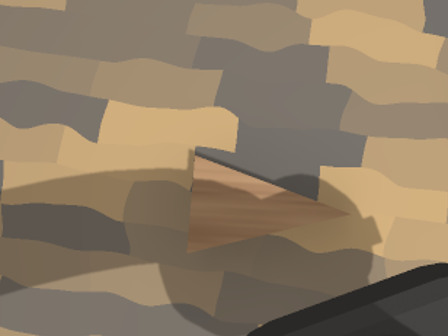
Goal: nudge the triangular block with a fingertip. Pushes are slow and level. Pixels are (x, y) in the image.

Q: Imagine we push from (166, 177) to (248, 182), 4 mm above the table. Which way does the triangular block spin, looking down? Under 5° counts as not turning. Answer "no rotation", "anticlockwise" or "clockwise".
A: clockwise
